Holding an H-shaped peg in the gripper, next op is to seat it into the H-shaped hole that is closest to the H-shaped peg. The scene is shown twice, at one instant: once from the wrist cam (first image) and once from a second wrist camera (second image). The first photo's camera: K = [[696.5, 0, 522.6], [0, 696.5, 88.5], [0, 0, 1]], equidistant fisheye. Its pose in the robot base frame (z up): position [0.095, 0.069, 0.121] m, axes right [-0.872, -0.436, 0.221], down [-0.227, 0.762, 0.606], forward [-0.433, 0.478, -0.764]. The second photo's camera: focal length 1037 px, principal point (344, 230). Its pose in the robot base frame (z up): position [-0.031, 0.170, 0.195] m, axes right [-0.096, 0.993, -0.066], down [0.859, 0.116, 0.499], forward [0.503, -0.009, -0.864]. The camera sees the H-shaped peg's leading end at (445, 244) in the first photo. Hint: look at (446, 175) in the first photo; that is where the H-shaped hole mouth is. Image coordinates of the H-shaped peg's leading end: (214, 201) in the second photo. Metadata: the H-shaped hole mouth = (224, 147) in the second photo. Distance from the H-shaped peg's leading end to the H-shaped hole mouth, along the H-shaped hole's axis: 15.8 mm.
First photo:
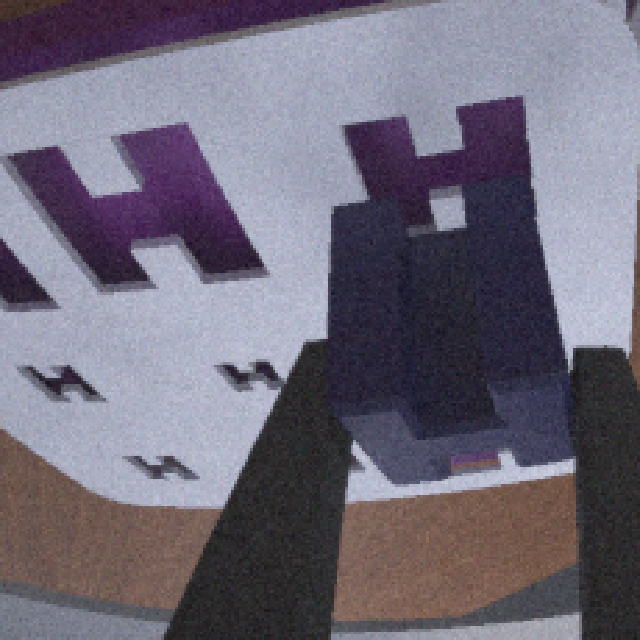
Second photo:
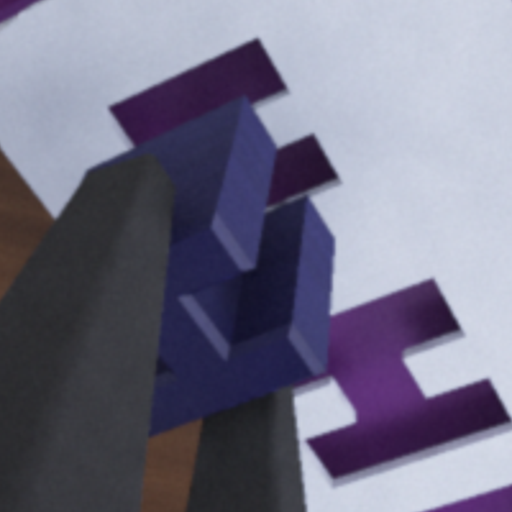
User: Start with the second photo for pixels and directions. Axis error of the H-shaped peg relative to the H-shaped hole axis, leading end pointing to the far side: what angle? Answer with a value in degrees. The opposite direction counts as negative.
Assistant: 0
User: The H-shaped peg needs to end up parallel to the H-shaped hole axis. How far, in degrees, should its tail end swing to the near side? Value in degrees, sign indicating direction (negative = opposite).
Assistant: 0
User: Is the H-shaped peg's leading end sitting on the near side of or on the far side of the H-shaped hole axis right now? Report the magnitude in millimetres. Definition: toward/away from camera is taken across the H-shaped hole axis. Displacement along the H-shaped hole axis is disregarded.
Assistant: 1 mm to the far side
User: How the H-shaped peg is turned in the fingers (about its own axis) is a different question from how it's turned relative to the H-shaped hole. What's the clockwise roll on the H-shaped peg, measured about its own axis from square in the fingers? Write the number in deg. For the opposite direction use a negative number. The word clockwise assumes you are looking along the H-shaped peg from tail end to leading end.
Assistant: -6
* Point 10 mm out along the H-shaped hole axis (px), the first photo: (450, 217)
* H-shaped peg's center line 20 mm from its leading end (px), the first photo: (456, 350)
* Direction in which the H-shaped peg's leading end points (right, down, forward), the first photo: [-0.15, -0.62, 0.77]
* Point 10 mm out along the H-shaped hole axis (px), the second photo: (216, 176)
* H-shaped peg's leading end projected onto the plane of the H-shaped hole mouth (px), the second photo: (226, 153)
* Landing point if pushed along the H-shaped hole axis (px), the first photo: (439, 176)
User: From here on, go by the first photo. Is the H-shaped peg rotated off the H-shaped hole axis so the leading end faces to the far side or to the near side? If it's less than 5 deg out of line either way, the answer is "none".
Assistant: none
